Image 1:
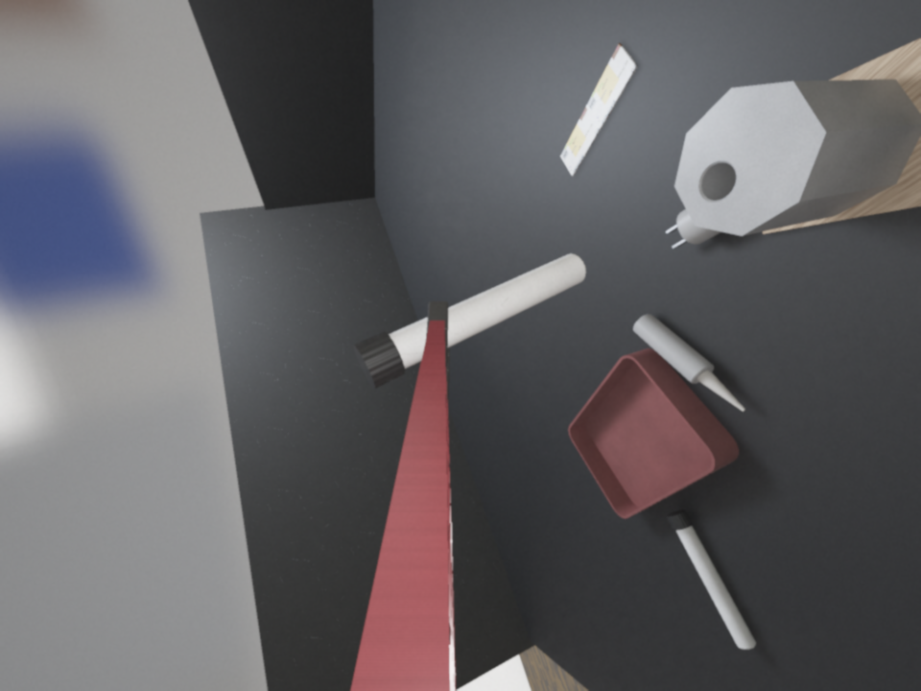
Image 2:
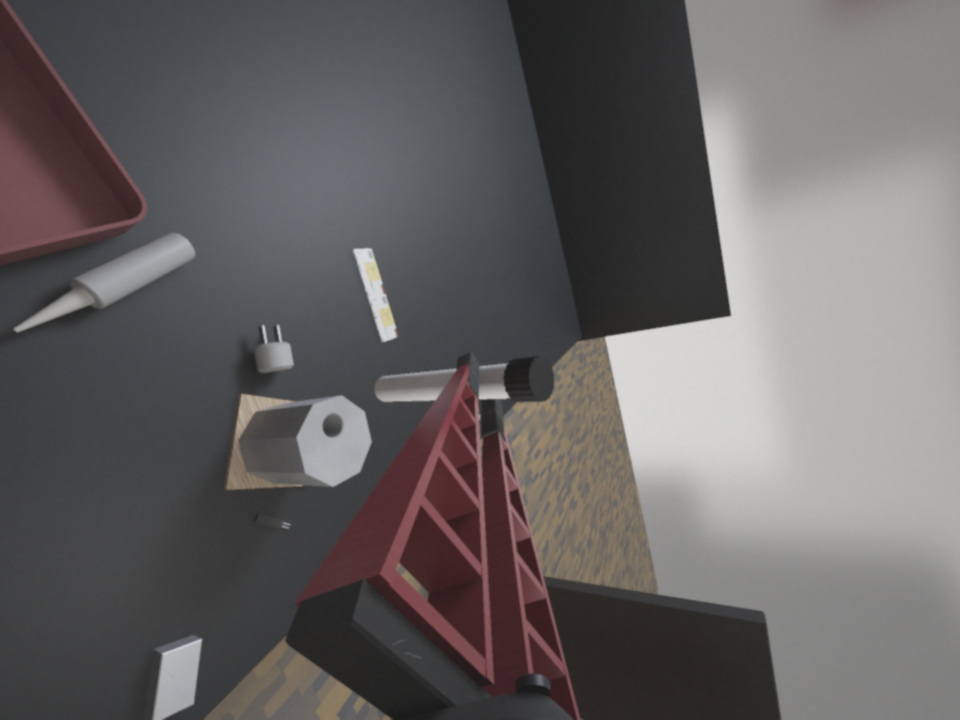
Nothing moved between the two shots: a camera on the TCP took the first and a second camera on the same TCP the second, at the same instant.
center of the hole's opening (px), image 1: (716, 182)
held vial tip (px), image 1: (575, 268)
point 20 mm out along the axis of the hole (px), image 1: (687, 186)
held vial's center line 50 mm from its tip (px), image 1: (492, 307)
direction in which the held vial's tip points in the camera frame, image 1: [0.84, -0.41, 0.36]
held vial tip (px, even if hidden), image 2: (384, 388)
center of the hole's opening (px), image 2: (333, 425)
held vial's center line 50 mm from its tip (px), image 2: (441, 385)
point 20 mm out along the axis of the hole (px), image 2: (351, 424)
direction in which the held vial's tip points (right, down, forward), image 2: [-0.74, 0.09, 0.67]
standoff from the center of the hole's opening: 79.3 mm
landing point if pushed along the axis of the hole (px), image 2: (302, 400)
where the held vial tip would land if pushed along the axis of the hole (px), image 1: (693, 243)
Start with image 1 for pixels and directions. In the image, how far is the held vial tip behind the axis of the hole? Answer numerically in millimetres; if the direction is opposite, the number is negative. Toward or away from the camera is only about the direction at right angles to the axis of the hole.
13.4
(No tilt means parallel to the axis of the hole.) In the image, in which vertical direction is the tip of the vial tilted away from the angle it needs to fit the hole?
Up
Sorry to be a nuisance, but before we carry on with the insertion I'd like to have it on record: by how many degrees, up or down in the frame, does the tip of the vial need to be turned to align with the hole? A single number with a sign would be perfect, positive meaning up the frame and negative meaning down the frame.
-10°
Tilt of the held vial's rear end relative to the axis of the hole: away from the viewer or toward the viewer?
toward
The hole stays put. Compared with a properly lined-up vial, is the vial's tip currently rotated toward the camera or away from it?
The tip is rotated 6° away from the camera.
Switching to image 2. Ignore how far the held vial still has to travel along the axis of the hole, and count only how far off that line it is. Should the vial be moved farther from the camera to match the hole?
Yes
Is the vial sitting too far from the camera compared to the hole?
No
